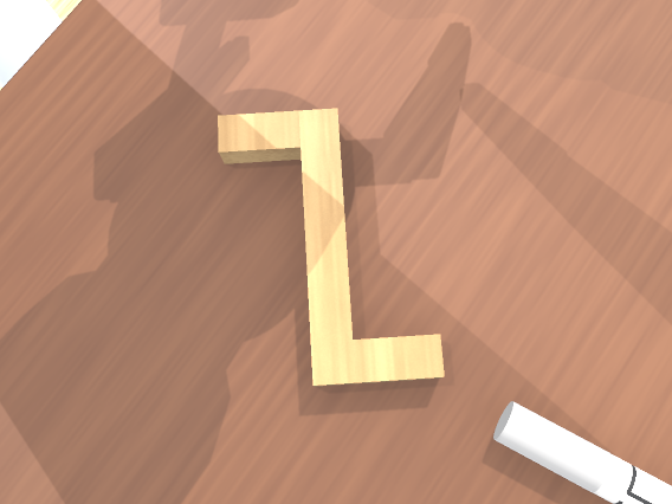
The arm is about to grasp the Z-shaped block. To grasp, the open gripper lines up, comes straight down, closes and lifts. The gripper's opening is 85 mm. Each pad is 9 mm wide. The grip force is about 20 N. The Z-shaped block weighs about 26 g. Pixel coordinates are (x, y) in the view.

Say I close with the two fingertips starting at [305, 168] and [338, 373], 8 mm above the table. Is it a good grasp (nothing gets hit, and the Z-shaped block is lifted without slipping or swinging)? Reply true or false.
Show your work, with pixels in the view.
Way in: a finger hits the Z-shaped block at [316, 160].
Answer: false
